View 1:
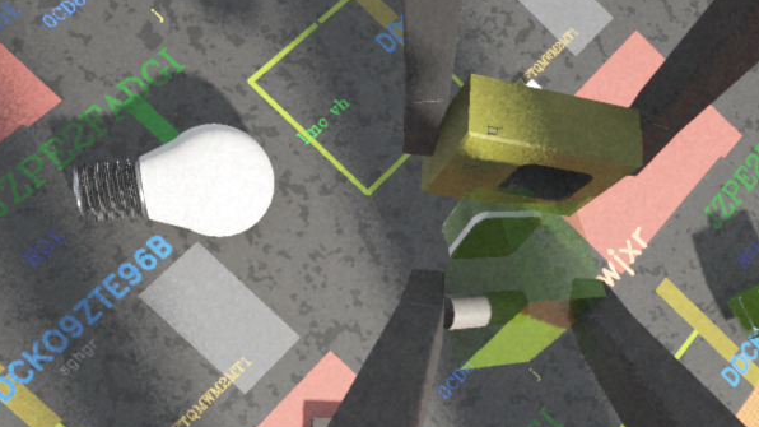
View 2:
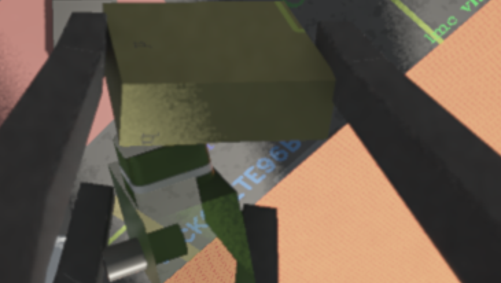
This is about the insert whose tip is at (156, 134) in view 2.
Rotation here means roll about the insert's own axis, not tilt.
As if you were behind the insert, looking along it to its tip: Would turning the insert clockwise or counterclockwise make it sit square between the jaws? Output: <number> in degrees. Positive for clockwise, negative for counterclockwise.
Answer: -22
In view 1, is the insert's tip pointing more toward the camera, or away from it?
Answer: away
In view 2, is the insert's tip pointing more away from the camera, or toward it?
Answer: toward
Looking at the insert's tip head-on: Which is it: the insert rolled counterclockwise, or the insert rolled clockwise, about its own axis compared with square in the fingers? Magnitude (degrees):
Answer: counterclockwise, 22°
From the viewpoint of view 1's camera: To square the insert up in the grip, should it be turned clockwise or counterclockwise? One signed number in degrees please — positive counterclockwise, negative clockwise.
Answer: 22
